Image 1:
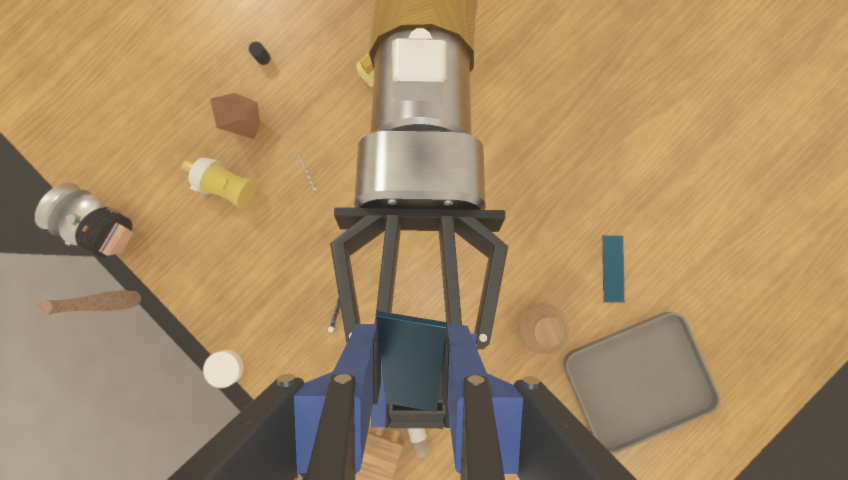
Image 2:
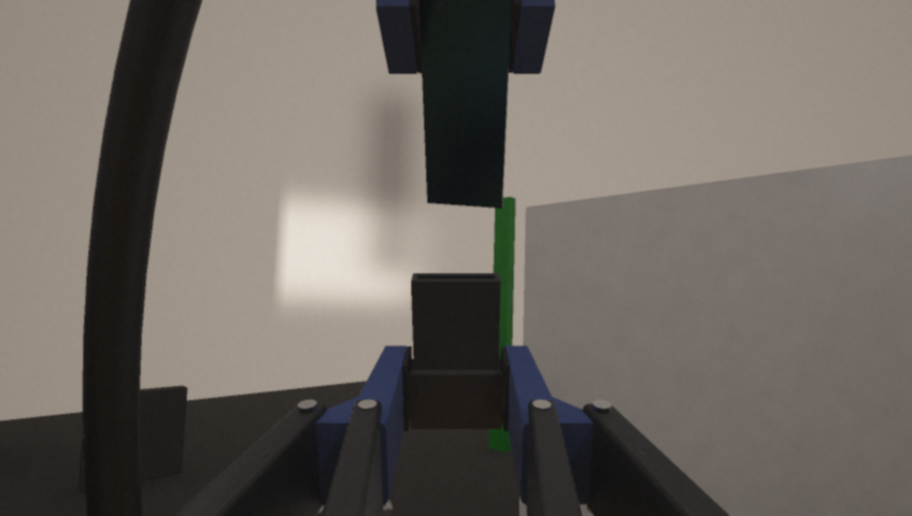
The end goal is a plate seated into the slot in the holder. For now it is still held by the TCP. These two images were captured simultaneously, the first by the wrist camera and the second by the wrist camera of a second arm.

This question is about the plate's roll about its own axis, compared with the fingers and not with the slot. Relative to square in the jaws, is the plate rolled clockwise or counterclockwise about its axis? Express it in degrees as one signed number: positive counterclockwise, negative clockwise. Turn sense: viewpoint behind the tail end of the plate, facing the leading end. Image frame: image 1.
-10
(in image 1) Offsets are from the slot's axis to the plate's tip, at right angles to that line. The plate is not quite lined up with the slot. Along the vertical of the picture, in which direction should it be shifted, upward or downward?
Upward
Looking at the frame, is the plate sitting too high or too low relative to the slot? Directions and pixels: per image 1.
Too low
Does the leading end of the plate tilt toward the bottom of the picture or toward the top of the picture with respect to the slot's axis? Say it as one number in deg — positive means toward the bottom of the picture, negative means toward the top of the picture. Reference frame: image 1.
12
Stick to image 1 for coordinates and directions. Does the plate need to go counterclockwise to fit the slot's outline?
Yes
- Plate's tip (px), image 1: [411, 405]
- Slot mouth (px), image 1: [417, 406]
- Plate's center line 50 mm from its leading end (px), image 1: [411, 354]
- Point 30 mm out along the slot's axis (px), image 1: [417, 396]
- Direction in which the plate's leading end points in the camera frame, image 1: [-0.03, 0.64, 0.77]
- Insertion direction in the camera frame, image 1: [-0.03, 0.46, 0.89]
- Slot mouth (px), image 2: [455, 276]
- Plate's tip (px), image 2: [464, 204]
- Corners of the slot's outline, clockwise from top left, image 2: [417, 274], [494, 274], [494, 278], [416, 278]
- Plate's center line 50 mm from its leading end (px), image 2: [465, 23]
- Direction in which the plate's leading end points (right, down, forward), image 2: [0.00, 0.85, 0.53]
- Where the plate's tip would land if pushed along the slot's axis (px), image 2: [464, 273]
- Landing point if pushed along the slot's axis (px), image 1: [411, 412]
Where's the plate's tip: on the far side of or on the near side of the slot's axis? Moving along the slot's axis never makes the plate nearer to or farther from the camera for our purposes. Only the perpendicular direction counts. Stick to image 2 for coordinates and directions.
Far side
